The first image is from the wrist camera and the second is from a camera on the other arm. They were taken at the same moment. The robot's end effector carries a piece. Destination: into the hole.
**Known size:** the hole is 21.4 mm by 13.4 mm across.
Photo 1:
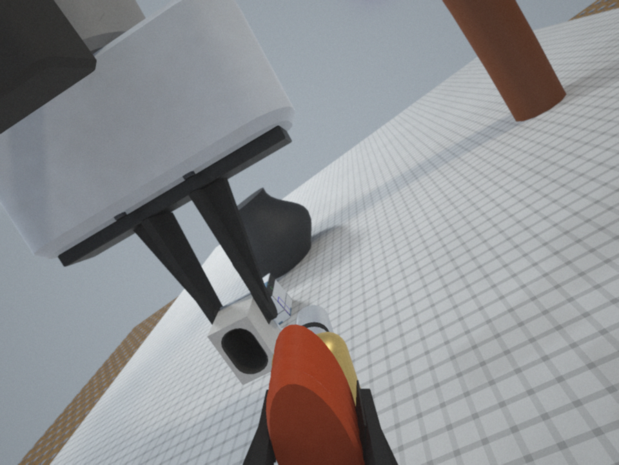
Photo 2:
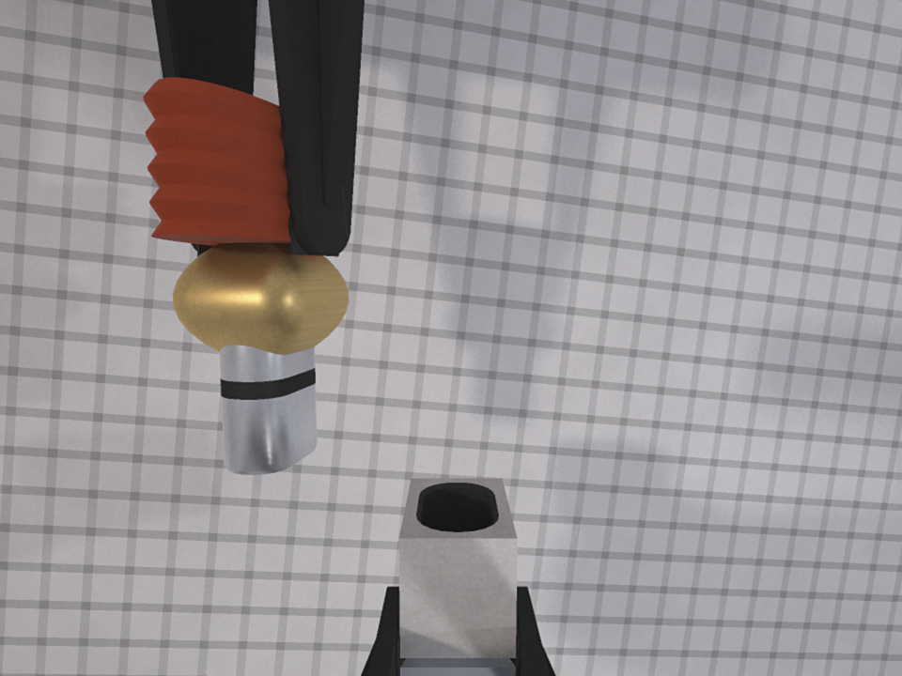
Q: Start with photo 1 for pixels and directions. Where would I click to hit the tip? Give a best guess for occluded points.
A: [316, 327]
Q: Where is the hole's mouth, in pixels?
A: [244, 351]
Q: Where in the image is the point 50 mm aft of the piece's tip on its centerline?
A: [318, 432]
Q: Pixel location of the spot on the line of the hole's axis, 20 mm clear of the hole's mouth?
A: [235, 384]
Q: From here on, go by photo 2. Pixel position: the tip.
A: [273, 457]
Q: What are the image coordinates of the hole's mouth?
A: [457, 504]
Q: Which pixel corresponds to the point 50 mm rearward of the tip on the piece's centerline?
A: [264, 182]
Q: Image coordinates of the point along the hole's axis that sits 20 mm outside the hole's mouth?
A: [457, 400]
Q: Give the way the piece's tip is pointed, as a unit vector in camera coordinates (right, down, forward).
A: [0.00, 0.99, 0.11]
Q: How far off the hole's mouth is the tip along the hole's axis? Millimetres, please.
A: 9.4 mm
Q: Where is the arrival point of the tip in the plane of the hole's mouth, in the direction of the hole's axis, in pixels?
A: [275, 505]
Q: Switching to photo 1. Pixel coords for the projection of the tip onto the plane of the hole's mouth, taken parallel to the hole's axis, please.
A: [315, 314]
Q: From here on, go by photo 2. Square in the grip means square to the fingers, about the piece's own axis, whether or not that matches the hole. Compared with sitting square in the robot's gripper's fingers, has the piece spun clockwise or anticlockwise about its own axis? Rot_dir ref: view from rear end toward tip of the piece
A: Anticlockwise
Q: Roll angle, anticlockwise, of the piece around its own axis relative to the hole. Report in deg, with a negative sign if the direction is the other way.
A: -12
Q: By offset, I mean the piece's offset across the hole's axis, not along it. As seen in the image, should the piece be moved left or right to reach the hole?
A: Right
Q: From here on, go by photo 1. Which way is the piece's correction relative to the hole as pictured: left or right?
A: Left
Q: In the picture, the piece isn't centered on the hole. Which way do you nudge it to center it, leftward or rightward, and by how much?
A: Leftward, 26.7 mm
